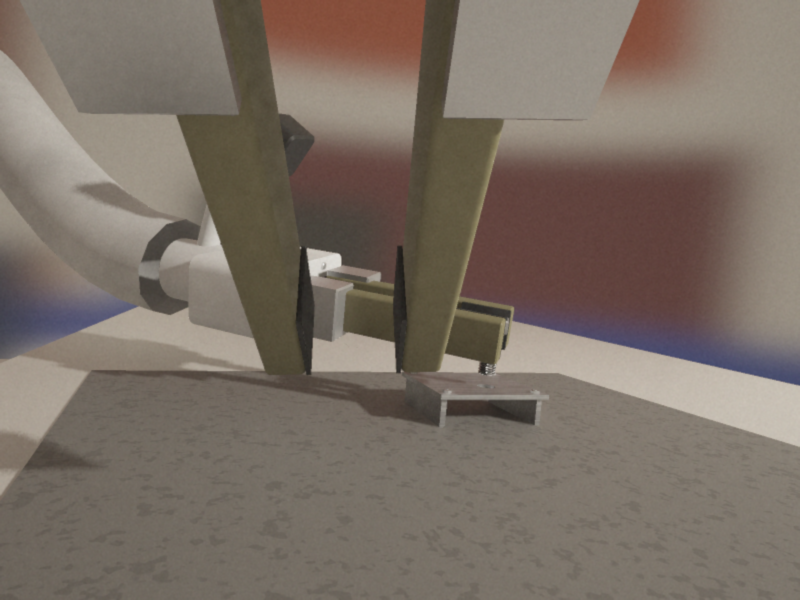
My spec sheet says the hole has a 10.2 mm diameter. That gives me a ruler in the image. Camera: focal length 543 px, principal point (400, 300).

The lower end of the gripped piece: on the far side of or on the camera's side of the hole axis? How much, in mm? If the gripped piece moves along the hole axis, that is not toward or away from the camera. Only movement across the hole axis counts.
Can't tell exactly from this view: somewhere between 8 mm to the camera's side and 5 mm to the far side. A closer look or another angle would help.
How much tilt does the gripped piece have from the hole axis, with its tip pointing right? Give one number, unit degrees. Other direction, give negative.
-3.5
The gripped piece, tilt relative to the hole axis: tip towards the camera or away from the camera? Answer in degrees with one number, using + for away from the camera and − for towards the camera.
11.1
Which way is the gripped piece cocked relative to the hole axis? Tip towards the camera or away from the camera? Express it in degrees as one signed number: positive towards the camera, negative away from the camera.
-11.1
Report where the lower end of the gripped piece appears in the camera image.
(486, 373)
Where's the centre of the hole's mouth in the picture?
(486, 386)
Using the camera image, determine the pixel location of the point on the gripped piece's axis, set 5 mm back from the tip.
(487, 364)
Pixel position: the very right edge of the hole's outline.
(495, 387)
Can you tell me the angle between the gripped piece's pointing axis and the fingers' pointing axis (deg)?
90.0°
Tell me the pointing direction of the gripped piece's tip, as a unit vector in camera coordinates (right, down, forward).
[-0.11, 0.96, 0.25]
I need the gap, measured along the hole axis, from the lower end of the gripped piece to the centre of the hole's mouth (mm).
8 mm
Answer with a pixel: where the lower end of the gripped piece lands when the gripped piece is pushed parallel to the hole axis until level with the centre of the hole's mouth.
(485, 386)
